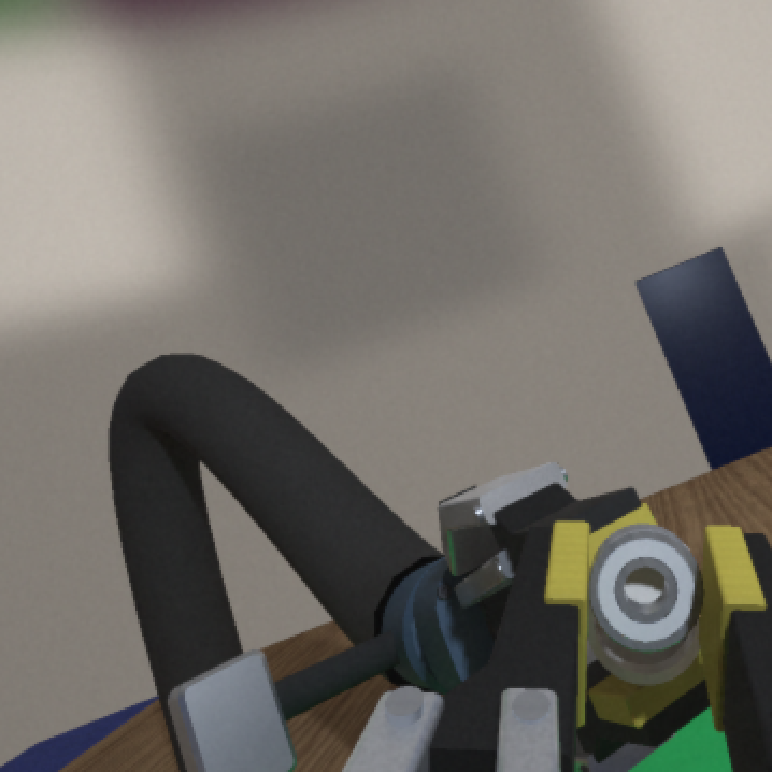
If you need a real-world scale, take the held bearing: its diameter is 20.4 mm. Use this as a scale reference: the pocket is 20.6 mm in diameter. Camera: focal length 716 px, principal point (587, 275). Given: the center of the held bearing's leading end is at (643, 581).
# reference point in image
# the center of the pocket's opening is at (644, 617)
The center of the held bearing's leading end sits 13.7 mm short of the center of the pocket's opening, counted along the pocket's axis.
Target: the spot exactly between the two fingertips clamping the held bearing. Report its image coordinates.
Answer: (644, 581)

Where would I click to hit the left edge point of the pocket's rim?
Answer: (593, 616)

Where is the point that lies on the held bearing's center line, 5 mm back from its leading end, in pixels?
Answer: (645, 587)

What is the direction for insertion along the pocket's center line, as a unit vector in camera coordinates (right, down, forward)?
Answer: [0.03, 0.26, 0.96]

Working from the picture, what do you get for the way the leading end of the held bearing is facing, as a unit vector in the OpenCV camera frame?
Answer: [0.01, 0.19, 0.98]

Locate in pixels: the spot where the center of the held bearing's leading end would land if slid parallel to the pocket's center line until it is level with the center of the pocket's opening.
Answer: (640, 571)

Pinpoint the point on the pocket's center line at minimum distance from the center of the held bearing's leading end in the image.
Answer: (648, 632)

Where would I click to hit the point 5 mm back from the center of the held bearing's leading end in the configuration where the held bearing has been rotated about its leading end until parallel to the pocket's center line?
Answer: (644, 585)

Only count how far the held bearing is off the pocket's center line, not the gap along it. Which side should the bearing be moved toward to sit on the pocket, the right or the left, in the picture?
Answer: right

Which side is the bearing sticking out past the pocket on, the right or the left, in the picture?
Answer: left

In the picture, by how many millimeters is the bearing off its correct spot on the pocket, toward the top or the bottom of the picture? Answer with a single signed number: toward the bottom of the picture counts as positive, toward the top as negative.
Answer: -8.6 mm

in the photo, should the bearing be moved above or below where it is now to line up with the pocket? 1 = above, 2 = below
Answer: 2

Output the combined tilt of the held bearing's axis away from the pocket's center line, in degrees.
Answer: 4.2
